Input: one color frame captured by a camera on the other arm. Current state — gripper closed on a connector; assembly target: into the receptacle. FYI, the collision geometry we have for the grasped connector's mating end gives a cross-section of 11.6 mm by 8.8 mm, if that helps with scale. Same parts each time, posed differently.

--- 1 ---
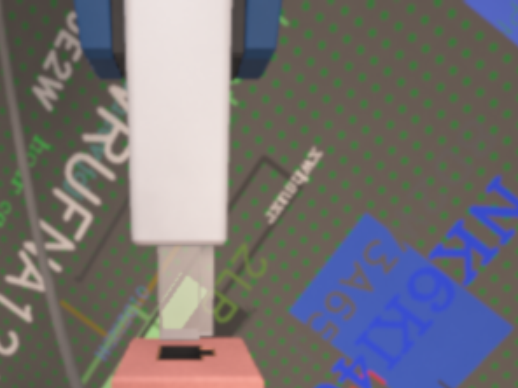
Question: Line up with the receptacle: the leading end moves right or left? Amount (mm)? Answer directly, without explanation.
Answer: 0.0 mm

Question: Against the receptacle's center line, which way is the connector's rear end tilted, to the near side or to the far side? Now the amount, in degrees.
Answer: 0.0 degrees

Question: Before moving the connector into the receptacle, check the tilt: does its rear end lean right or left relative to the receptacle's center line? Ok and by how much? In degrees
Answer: 0.0 degrees

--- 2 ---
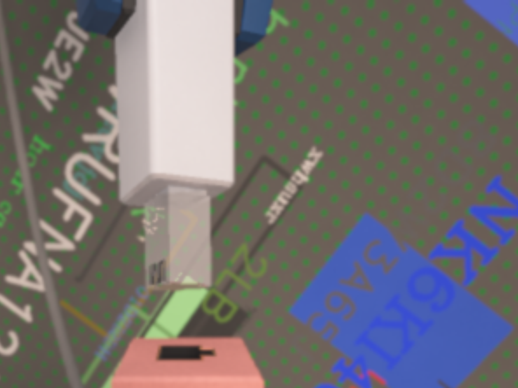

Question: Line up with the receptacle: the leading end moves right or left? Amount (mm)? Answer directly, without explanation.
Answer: Right, 0.8 mm

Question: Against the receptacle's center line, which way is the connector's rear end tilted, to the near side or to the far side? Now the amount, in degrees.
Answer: Far side, 11.4 degrees

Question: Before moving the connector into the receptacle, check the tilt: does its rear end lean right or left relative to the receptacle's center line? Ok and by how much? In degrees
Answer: Left, 0.5 degrees

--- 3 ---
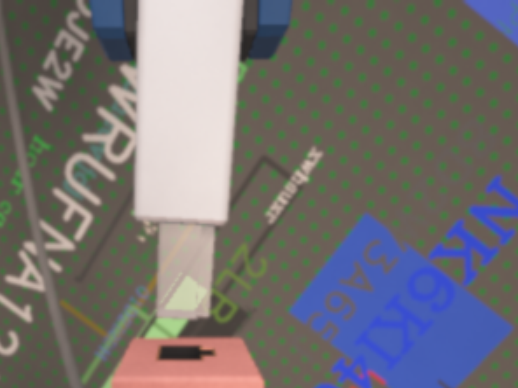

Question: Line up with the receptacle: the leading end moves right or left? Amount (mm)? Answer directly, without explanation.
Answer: Right, 0.5 mm

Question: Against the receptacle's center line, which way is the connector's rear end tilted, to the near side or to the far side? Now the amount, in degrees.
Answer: 0.0 degrees

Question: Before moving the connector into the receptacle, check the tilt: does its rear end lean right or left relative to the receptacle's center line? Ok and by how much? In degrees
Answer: Right, 3.0 degrees

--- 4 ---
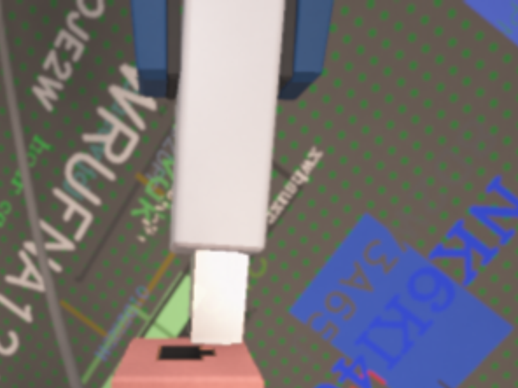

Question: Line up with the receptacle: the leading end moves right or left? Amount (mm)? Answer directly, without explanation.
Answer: Left, 4.8 mm

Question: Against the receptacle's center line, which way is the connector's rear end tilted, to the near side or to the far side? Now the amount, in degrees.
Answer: Far side, 5.9 degrees

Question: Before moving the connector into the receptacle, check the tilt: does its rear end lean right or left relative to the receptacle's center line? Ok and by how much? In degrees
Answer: Right, 3.0 degrees

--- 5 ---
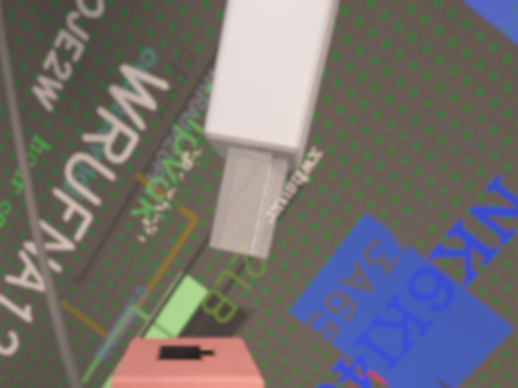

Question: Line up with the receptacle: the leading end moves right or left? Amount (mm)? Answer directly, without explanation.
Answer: Left, 9.0 mm

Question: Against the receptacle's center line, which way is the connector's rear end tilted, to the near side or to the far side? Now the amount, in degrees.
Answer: Far side, 1.1 degrees

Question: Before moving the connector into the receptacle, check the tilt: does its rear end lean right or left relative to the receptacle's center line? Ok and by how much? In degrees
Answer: Right, 10.9 degrees

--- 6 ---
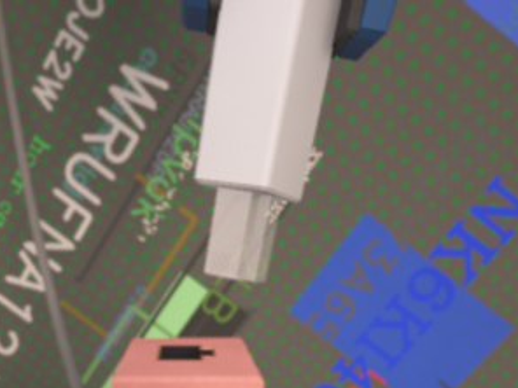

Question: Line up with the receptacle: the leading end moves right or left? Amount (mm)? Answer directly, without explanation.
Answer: Left, 9.6 mm

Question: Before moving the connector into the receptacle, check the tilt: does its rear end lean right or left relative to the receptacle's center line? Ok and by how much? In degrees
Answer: Right, 9.0 degrees

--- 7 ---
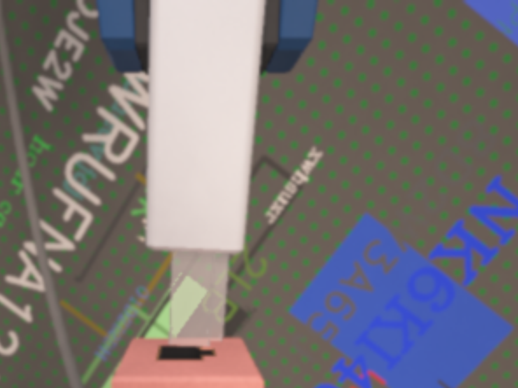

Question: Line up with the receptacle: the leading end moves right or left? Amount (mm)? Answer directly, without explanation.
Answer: Left, 1.6 mm

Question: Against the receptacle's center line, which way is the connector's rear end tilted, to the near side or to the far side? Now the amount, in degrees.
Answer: Near side, 4.9 degrees

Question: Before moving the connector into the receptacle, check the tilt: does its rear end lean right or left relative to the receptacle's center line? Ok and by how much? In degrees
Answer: Right, 2.8 degrees

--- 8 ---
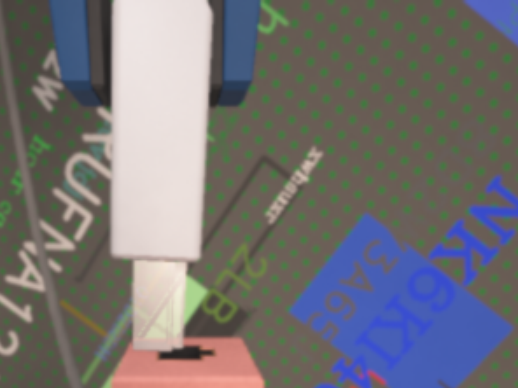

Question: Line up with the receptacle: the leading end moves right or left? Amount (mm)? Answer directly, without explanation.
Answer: Right, 5.2 mm

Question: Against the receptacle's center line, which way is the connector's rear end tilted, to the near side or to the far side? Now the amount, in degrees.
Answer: Far side, 2.6 degrees

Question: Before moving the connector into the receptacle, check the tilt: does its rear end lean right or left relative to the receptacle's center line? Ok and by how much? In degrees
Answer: Right, 2.8 degrees
